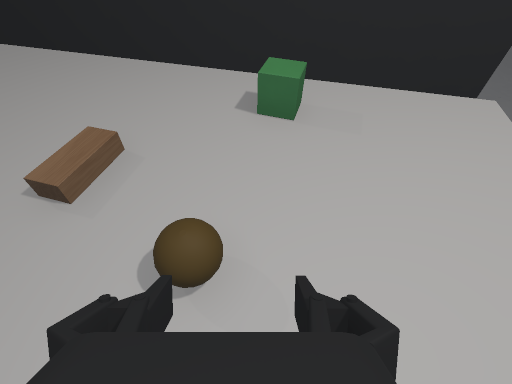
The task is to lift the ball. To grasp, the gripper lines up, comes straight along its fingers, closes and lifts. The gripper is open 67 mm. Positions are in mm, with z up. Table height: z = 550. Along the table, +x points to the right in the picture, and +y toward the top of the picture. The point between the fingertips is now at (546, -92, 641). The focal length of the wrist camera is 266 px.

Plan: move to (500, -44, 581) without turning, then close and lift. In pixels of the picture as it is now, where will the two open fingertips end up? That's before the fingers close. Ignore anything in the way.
(144, 265) and (225, 265)

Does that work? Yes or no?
Yes

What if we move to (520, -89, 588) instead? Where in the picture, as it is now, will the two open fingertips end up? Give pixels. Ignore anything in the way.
(152, 320) and (248, 320)

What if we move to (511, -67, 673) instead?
(101, 222) and (230, 222)
